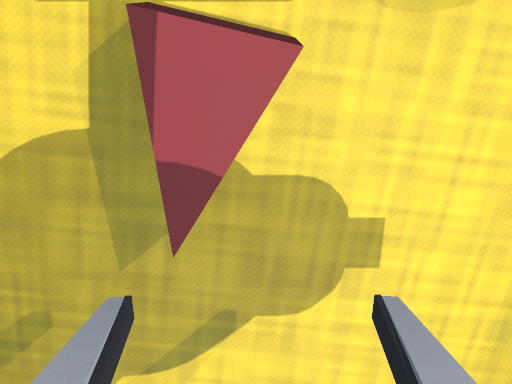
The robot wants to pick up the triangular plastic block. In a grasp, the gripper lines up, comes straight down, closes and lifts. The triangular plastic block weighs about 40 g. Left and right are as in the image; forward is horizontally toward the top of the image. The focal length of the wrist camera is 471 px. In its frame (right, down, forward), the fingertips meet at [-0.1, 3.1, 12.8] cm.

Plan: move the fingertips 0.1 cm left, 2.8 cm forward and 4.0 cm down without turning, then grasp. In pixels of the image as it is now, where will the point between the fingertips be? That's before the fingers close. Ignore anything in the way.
[250, 160]

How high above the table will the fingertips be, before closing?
0.8 cm

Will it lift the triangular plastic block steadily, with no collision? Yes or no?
Yes

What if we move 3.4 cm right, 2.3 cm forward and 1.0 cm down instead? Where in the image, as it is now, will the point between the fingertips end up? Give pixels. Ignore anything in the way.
[379, 212]

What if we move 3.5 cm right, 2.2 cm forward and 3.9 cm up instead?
[451, 334]

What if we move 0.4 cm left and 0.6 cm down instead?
[239, 293]

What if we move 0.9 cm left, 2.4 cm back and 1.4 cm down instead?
[225, 341]
